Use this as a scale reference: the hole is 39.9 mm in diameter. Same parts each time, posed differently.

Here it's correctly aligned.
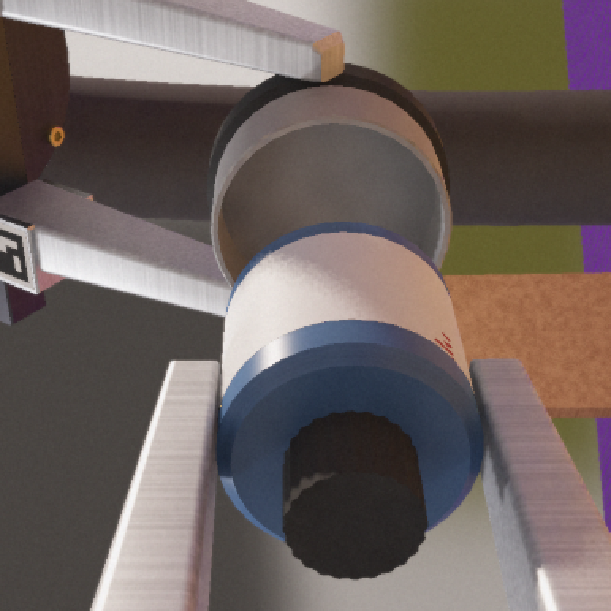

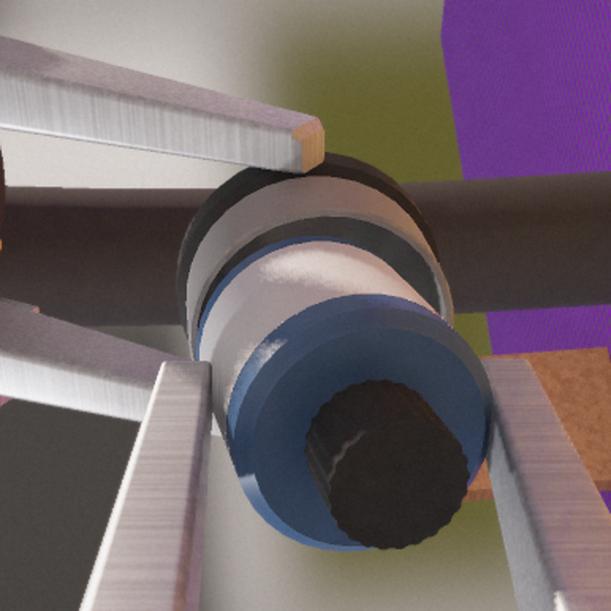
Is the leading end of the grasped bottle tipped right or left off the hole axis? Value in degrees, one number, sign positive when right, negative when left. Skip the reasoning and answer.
-8
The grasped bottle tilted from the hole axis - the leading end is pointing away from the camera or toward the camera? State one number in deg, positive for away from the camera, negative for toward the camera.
+4
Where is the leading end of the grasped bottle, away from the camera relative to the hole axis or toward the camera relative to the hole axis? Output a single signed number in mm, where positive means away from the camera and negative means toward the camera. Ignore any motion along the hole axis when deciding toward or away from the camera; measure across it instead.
-1.3
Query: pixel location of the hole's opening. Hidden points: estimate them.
(322, 335)
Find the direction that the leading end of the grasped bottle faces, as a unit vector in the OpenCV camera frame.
[-0.20, -0.41, 0.89]

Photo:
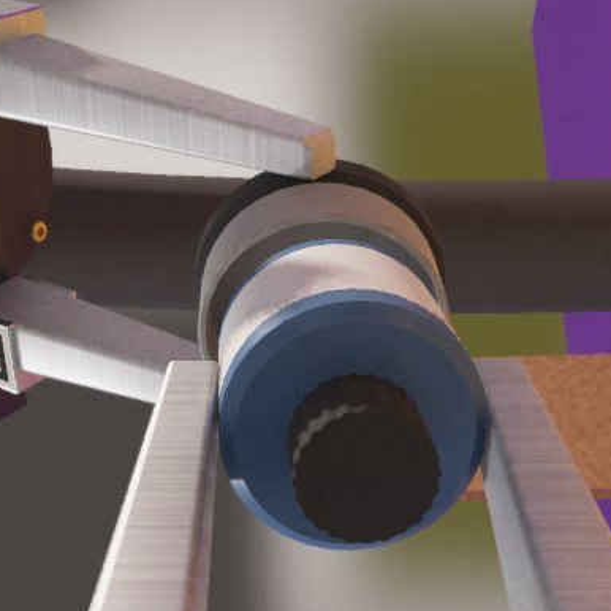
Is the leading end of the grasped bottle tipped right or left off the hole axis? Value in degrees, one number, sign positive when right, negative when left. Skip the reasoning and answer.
-3
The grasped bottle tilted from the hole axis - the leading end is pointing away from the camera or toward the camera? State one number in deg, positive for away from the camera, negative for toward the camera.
+9
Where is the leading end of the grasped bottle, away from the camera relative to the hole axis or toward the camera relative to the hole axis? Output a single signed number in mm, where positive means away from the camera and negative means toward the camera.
-4.3
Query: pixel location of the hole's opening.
(323, 332)
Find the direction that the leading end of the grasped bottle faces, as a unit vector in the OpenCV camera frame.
[-0.04, -0.38, 0.93]

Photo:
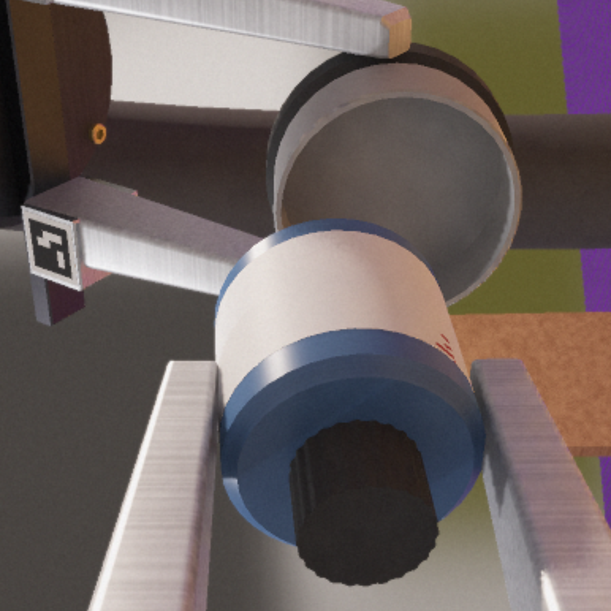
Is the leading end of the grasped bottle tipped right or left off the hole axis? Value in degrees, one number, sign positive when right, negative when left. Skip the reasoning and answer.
-3
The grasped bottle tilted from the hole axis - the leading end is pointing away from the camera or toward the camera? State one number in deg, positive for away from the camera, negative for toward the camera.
-6
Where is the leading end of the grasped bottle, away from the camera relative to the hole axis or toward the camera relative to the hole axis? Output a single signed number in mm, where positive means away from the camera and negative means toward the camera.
+2.7
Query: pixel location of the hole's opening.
(397, 212)
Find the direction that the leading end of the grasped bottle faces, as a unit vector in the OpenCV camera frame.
[-0.06, -0.64, 0.77]

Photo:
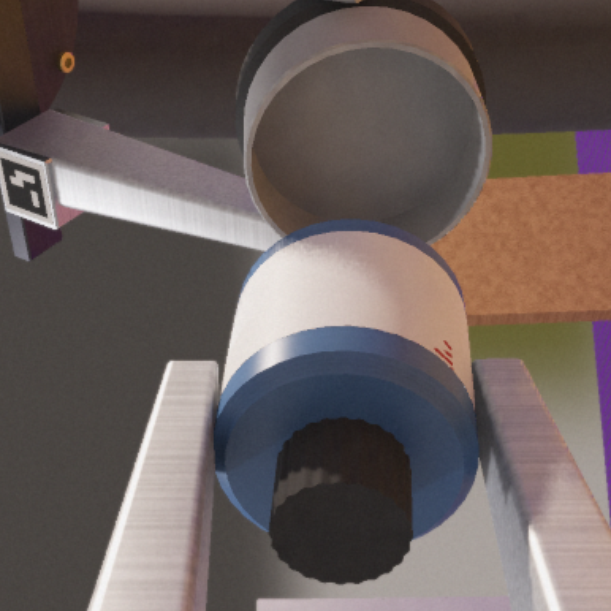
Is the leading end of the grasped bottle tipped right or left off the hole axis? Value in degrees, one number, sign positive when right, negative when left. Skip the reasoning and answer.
+5
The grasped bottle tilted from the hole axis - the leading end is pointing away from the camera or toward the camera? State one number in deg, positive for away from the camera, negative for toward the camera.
+3
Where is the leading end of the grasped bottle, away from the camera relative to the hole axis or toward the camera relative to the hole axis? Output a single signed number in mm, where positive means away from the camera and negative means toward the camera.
+8.3
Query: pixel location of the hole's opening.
(367, 161)
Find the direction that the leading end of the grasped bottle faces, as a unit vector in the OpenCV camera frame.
[0.08, -0.62, 0.78]

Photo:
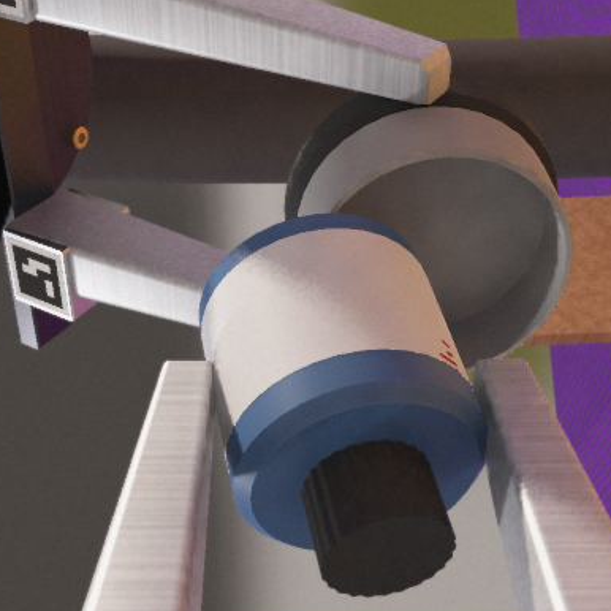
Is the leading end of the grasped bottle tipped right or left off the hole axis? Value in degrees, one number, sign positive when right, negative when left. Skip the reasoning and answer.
-5
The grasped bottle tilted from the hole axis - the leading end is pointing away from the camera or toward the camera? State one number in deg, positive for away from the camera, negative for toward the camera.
-10
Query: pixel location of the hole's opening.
(438, 274)
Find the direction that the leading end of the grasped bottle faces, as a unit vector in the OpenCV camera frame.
[-0.18, -0.74, 0.65]

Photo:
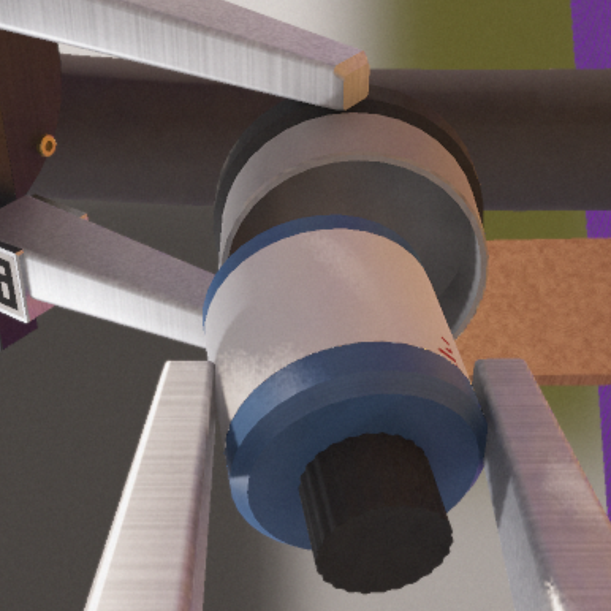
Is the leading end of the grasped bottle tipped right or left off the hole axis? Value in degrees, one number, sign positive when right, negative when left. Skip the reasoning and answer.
-8
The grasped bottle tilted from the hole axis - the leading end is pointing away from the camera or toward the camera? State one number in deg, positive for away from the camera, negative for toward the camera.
-8
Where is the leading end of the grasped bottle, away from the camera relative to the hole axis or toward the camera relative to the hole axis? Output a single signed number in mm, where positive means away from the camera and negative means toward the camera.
0.0
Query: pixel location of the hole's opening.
(353, 277)
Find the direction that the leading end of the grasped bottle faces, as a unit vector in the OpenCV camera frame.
[-0.15, -0.70, 0.70]

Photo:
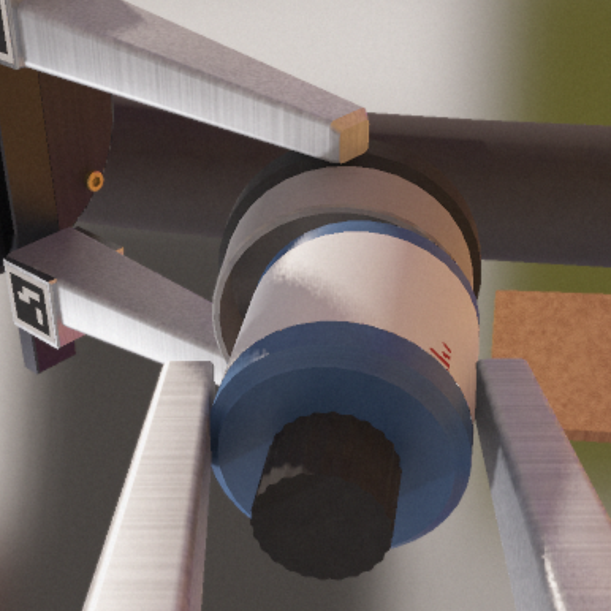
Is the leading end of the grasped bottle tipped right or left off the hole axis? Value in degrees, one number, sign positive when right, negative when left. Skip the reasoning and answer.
+3
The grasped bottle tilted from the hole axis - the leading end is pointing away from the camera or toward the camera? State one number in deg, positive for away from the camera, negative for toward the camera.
-1
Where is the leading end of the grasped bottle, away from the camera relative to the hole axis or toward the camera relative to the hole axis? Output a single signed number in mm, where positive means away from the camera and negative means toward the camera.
-5.3
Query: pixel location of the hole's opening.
(341, 325)
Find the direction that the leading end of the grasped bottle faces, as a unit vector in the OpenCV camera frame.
[0.18, -0.60, 0.78]
